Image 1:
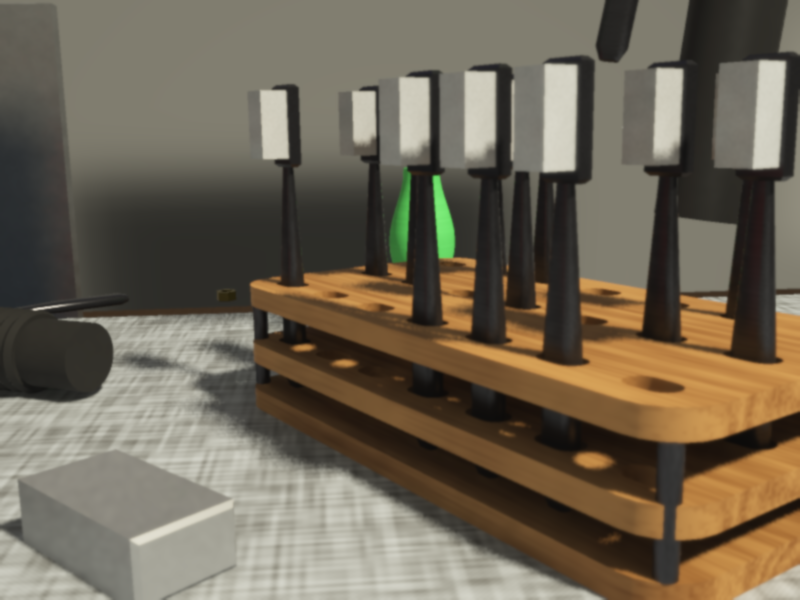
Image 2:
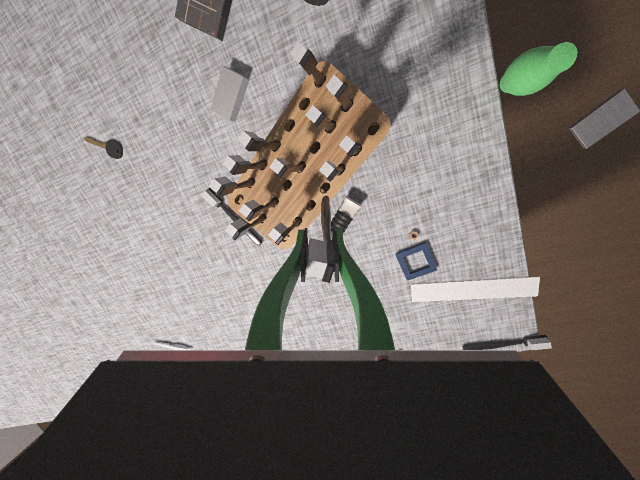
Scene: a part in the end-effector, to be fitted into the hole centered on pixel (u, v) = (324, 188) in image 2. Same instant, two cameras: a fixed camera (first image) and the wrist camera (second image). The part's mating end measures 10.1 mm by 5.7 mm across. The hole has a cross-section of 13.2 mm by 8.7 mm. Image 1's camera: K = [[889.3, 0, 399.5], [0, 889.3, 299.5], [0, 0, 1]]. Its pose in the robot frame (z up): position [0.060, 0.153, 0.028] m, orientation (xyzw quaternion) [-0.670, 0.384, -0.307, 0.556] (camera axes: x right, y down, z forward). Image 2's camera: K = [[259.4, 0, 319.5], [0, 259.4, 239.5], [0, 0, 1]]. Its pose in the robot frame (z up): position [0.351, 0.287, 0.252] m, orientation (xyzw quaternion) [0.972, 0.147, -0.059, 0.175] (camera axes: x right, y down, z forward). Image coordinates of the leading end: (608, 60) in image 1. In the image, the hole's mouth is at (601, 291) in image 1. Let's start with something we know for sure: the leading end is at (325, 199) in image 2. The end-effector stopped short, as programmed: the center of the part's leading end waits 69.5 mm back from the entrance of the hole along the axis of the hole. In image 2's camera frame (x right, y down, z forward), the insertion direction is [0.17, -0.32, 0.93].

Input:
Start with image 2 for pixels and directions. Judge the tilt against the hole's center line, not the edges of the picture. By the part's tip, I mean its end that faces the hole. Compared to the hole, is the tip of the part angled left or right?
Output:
Left.
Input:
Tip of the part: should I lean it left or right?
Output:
Right.
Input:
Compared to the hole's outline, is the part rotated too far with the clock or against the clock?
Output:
against
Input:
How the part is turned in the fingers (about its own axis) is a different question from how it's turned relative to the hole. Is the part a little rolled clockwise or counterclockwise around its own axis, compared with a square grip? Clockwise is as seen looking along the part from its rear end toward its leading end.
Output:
clockwise
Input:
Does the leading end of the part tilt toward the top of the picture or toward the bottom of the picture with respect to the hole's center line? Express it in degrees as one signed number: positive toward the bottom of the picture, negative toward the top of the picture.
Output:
-10
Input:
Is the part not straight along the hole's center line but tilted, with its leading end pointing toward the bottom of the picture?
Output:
no
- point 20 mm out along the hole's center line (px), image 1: (603, 226)
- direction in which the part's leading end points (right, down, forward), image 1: [-0.20, 0.98, 0.08]
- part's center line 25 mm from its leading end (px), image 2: (325, 212)
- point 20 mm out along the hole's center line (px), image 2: (321, 190)
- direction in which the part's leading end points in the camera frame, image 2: [0.00, -0.49, 0.87]
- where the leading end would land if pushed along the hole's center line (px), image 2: (334, 188)
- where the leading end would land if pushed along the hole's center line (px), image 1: (602, 285)
